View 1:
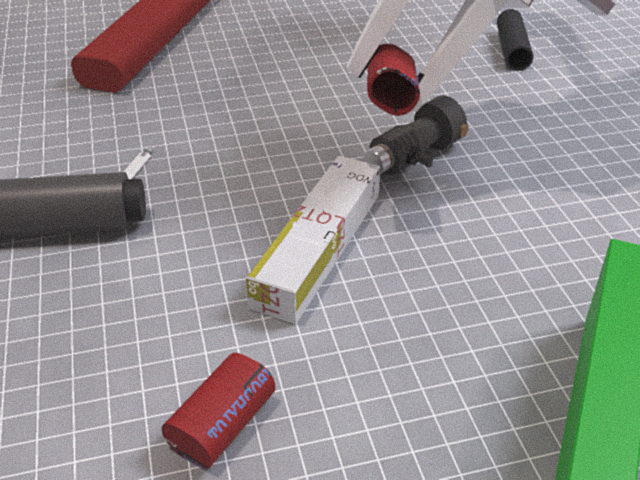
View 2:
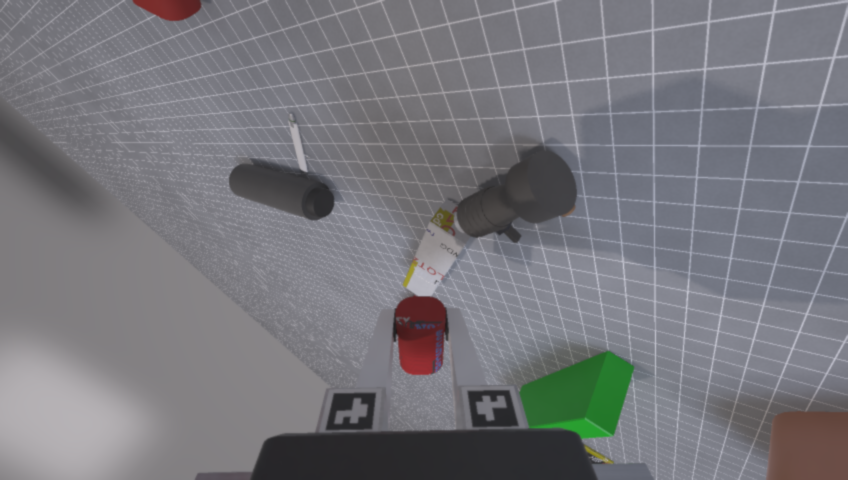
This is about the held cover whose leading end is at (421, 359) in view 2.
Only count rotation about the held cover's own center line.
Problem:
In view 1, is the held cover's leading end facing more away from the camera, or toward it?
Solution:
toward

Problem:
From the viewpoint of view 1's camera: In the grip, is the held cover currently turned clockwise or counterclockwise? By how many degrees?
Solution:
0 deg
